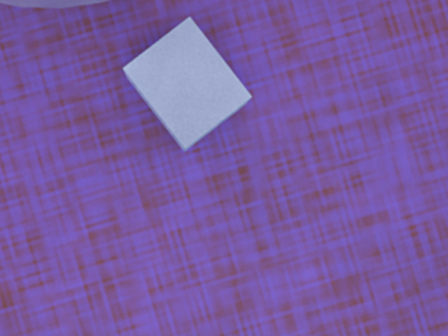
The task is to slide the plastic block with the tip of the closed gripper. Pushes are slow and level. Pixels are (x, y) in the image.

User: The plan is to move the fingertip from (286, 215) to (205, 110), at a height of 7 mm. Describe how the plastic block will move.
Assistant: It slides along with almost no turn.
